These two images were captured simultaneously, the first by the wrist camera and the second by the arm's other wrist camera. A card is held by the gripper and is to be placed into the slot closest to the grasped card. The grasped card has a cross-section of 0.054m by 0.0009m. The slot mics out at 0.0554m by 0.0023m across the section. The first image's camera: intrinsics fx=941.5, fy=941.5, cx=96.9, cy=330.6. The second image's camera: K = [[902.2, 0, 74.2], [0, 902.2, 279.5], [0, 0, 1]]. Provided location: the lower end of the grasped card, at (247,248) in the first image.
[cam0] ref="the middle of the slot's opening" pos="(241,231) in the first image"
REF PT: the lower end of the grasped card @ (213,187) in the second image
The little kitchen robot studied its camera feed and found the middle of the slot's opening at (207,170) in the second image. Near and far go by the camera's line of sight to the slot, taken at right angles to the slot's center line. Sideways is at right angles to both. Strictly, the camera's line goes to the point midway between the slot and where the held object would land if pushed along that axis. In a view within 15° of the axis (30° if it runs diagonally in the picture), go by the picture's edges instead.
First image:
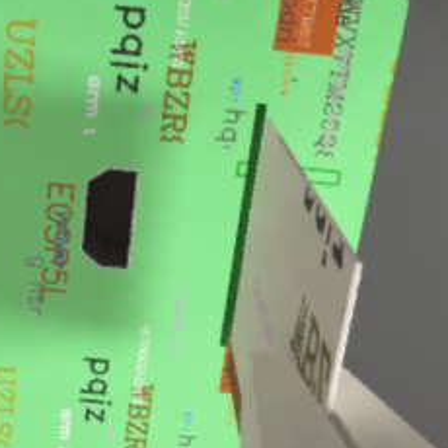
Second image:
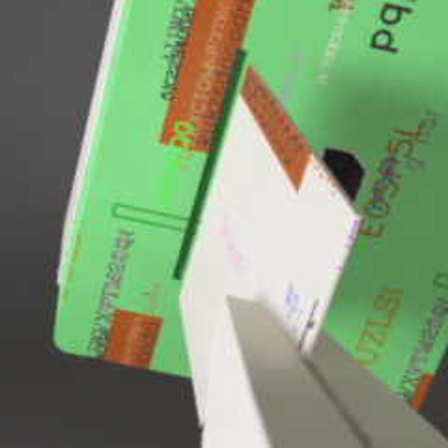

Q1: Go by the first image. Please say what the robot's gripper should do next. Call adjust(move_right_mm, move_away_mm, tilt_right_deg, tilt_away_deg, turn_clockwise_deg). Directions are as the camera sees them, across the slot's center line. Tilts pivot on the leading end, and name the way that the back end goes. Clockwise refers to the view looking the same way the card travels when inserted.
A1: adjust(0.1, 0.1, 0, 1, 0)
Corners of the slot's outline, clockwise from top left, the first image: (256,103), (267,104), (228,346), (219,345)
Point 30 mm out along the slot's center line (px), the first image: (257,280)
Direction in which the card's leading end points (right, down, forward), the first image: [0.05, -0.40, 0.92]
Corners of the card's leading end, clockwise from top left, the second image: (246,70), (250,70), (184,293), (180,292)
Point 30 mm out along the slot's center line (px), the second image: (222,217)
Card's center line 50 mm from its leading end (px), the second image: (246,288)
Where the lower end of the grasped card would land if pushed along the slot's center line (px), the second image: (208,171)
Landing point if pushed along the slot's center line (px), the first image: (241,231)
